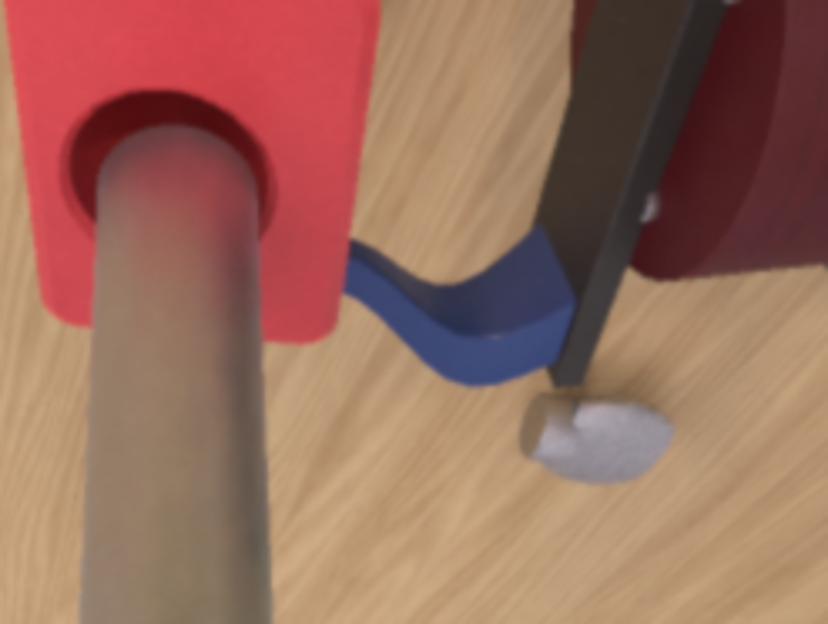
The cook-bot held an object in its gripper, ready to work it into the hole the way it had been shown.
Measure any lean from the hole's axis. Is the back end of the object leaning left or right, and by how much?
Right, 3°
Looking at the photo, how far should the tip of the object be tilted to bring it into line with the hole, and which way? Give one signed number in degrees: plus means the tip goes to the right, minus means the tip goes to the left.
3°
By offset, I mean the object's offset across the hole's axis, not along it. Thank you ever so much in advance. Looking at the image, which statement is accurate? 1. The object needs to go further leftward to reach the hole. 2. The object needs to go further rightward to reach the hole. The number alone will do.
1
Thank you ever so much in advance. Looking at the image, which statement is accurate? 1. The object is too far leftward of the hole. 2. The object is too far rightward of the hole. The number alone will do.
2
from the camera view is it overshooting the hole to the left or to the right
to the right
